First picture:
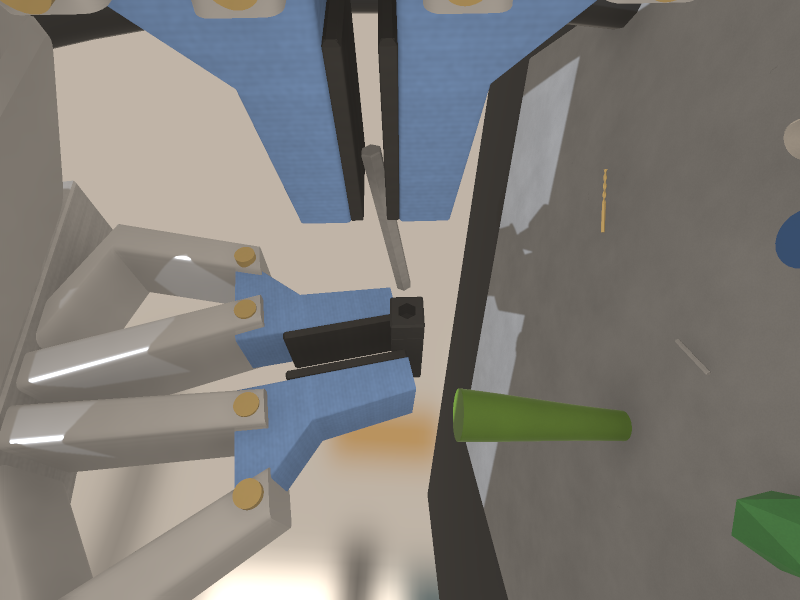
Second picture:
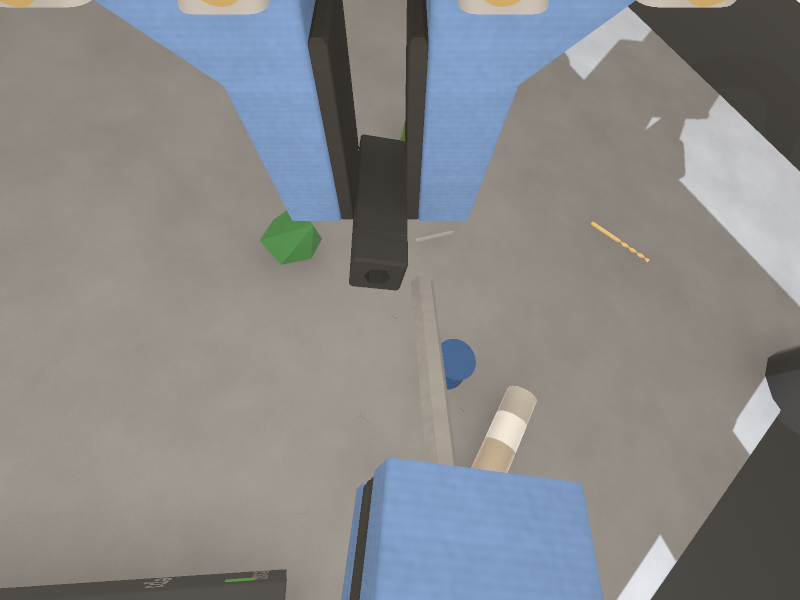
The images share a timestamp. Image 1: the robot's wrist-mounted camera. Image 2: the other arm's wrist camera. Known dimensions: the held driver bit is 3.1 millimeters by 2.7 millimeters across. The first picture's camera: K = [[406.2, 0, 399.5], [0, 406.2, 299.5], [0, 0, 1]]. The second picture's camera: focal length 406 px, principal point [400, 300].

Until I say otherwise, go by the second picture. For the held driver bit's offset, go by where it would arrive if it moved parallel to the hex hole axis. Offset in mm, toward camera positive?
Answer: -0.8 mm
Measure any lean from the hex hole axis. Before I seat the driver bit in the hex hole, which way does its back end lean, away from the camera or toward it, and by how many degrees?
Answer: Toward the camera, by 8 degrees.
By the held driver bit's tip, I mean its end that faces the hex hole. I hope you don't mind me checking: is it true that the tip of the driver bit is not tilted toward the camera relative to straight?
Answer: Yes
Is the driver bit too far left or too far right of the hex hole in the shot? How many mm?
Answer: Right, 5.9 mm
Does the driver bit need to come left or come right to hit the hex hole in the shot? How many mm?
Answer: Left, 5.9 mm
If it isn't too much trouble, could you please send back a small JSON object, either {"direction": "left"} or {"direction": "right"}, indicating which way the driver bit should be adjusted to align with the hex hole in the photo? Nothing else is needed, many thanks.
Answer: {"direction": "left"}
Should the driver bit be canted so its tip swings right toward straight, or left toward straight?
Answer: Right
